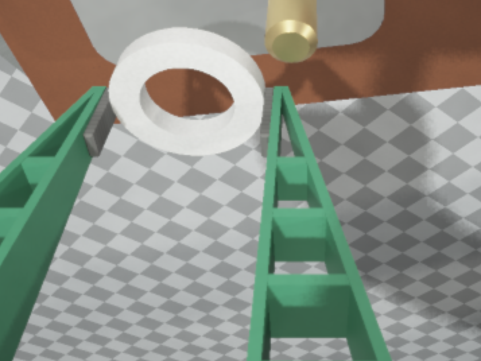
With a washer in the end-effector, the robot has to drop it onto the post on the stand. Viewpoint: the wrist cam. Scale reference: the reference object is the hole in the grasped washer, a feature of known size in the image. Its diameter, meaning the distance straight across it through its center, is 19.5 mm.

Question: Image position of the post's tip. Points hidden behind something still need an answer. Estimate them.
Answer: [290, 47]
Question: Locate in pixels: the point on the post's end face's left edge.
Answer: [272, 44]
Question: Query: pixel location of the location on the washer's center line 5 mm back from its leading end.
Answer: [187, 103]
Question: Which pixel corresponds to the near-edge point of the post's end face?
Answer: [294, 32]
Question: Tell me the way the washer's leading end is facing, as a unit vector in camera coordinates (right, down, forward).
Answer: [0.00, -0.65, 0.76]
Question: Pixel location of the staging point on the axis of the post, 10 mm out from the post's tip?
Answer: [289, 79]
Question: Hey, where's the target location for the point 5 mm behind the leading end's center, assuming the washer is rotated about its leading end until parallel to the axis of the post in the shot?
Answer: [187, 103]
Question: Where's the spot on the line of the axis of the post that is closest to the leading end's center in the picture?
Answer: [290, 51]
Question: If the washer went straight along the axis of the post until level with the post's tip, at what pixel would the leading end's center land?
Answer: [192, 83]
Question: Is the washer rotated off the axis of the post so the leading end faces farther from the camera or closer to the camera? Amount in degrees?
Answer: 0°
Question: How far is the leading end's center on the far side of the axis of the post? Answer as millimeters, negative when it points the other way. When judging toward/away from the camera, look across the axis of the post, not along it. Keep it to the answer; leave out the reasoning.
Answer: 13.5
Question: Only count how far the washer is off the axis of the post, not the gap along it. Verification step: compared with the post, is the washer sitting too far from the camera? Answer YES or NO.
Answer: YES
